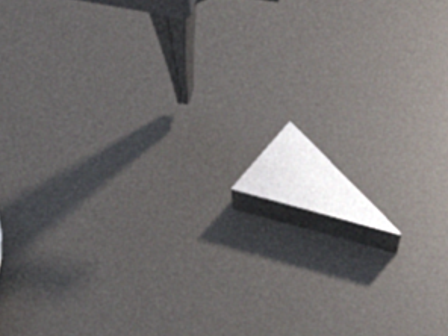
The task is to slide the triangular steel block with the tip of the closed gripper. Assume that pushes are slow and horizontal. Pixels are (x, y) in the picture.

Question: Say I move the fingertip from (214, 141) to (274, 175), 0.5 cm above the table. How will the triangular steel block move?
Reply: It slides along with almost no turn.
